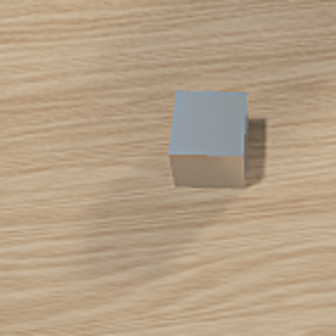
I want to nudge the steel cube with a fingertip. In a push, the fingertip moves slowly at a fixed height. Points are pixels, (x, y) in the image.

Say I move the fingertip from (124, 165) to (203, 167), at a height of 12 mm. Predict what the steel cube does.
It slides, and turns counterclockwise by about 45° (seen from above).
